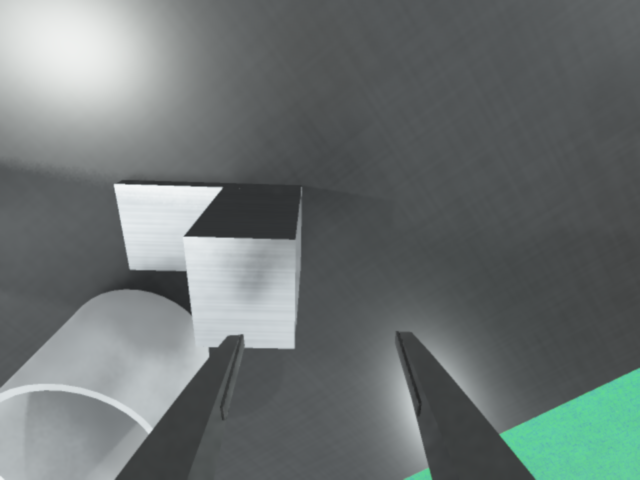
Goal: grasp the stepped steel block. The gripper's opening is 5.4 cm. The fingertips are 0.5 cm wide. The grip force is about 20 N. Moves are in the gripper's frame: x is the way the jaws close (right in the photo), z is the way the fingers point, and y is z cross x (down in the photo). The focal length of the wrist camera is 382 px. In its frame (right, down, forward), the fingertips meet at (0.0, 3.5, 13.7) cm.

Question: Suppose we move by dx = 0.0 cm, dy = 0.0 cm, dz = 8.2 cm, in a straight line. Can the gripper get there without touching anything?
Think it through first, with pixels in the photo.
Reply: Path of the gripper's tip: (319, 338) to (318, 244)
Height above the table: 8.9 cm to 0.7 cm
After 1.6 cm, a finger hits the stepped steel block at (249, 318).
Answer: No
